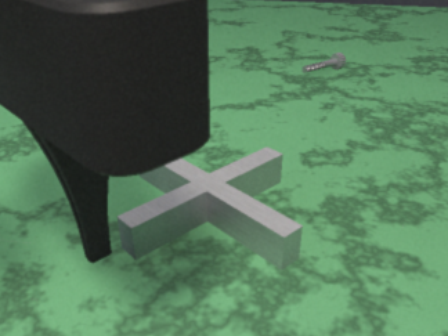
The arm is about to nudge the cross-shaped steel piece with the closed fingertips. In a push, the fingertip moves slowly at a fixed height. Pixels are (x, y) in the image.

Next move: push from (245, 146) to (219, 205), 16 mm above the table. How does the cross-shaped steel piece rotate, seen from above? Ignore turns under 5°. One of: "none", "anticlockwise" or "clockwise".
clockwise
